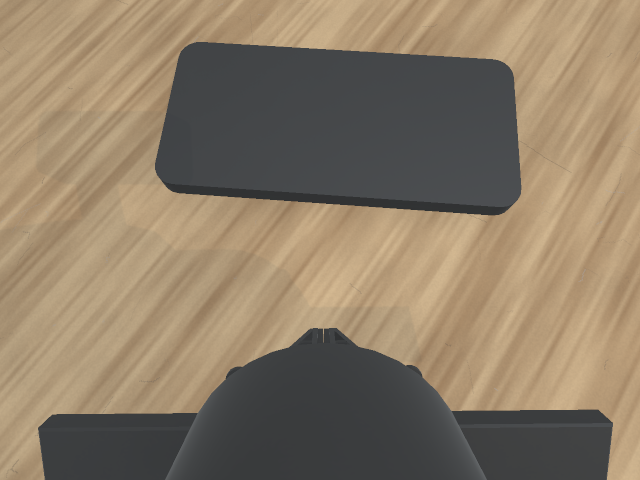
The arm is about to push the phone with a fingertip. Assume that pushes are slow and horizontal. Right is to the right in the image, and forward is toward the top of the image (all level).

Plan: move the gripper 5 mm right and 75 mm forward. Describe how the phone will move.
It slides along with almost no turn.

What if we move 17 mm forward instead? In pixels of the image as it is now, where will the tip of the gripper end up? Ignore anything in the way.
[323, 287]

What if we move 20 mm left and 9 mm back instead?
[265, 361]

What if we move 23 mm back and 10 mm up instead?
[323, 405]
